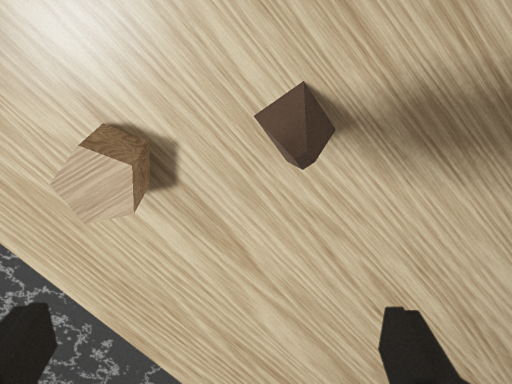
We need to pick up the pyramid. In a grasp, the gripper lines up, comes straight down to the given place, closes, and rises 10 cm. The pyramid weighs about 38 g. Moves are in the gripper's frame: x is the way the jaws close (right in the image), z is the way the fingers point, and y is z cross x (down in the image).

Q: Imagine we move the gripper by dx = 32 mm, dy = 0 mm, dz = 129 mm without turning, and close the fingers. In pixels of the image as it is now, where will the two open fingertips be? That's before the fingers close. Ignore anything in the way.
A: (217, 155) and (380, 156)

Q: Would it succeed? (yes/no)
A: yes

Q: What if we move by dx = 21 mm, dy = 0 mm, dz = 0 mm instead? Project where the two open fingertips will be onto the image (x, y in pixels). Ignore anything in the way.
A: (132, 325) and (460, 328)

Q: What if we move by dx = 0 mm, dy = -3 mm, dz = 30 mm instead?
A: (91, 252) and (358, 255)

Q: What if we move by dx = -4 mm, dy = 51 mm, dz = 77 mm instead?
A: (135, 295) and (318, 297)

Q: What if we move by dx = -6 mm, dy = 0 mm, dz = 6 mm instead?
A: (41, 309) and (354, 313)

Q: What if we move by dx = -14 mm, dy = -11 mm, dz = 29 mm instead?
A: (39, 232) and (316, 235)

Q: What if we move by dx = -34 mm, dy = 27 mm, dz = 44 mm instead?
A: (26, 297) and (252, 300)

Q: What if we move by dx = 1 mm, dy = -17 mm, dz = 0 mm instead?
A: (43, 271) and (391, 274)
